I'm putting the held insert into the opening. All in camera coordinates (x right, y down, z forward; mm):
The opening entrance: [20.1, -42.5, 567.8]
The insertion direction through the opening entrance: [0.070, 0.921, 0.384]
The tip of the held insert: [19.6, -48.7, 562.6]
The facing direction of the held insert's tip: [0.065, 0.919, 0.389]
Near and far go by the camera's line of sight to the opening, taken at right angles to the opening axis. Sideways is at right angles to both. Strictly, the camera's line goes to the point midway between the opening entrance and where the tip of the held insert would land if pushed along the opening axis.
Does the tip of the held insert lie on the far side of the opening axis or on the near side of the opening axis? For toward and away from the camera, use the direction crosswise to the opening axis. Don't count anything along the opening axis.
Near side
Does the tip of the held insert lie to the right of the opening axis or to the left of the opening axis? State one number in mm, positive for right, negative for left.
0.1
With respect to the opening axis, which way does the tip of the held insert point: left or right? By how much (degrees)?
0 deg
